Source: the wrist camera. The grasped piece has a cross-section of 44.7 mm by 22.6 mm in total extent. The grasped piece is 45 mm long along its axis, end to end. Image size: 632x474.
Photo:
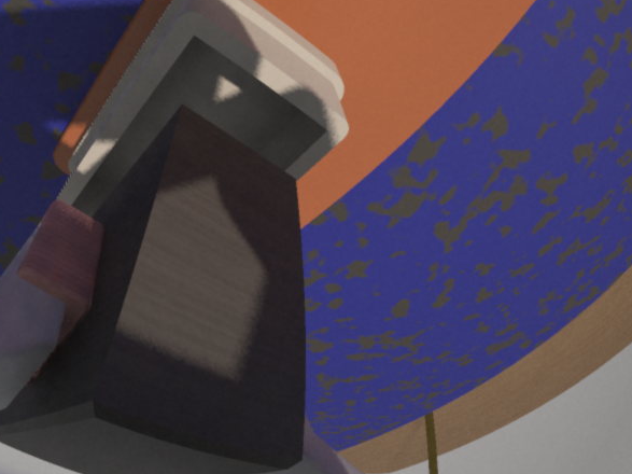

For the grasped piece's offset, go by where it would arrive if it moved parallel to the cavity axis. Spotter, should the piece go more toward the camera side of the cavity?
Yes

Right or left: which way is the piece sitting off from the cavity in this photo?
left
